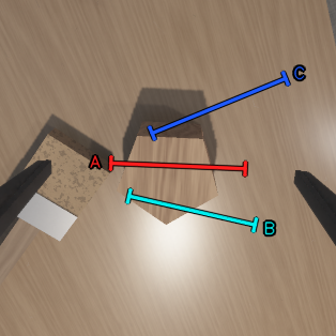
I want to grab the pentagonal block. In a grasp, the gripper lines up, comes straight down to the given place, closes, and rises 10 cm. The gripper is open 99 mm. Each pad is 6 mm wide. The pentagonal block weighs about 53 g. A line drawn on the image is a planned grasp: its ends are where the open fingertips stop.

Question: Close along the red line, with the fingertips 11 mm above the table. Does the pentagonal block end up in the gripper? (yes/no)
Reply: yes
